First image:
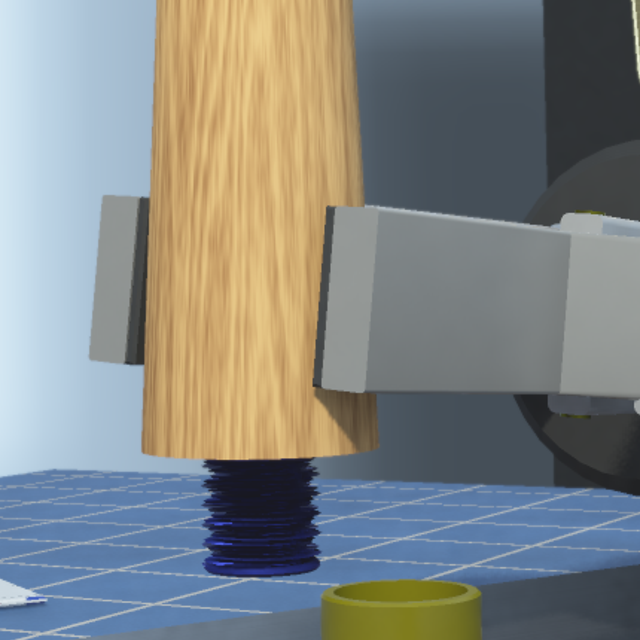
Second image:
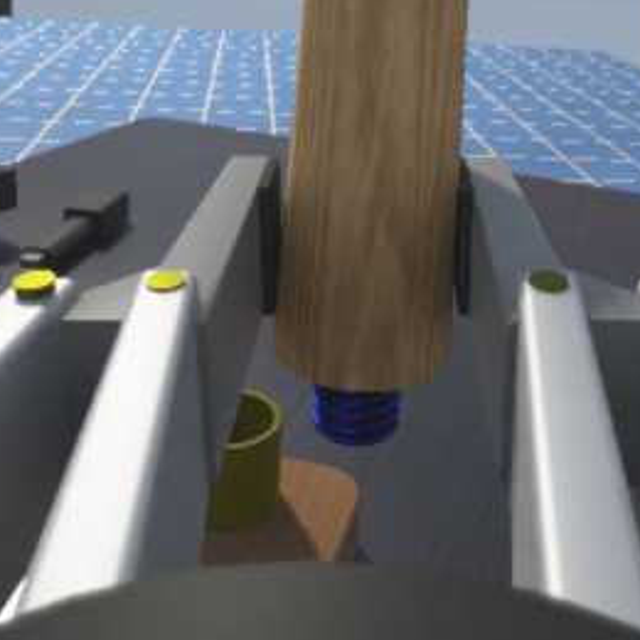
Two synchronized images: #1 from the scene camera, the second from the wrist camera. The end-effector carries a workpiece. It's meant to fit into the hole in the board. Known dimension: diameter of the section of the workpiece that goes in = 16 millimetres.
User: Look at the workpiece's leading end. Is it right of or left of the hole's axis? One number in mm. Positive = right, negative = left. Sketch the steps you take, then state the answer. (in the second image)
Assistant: Leading end at (355, 423), hole at (228, 416)
Gap along the axis ≈ 0.9 mm
Pushed straight in, it lands at (354, 427)
Its miss has a component of 127.2 px right
Scale that way ≈ 5.55 px/mm
Offset = 127.2 / 5.55 = 22.9 mm
So: +22.9
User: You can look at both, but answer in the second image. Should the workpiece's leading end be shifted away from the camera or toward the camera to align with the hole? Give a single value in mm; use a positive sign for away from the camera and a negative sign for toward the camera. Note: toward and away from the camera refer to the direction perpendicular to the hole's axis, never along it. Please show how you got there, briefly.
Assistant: The second image: leading end at (355, 423), hole at (228, 416)
The first image: leading end at (262, 569), hole at (400, 590)
Let g be the gap along the axis, d the offset away from the second image's camera, and s the offset to the right in the second image
s ≈ 22.9 mm
In the second image it looks -1.5 mm out along the axis: 0.84 g + 0.54 d - 0.04 s = -1.5
In the first image it looks 3.1 mm out along the axis: 0.99 g - 0.13 d + 0.08 s = 3.1
Solving: g = 0.9 mm, d = -2.6 mm
So: +2.6
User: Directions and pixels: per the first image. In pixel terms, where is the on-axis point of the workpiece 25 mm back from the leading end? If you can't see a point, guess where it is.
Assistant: (259, 378)
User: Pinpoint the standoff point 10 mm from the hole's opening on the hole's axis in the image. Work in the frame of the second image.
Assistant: (229, 367)
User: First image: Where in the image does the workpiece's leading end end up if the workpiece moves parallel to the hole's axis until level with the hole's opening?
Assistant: (262, 576)
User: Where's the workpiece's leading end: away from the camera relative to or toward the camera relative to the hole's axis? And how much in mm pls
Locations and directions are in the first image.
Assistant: 14.8 mm away
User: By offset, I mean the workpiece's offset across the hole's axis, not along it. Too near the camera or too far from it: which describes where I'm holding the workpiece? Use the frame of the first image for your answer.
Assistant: Too far from it.
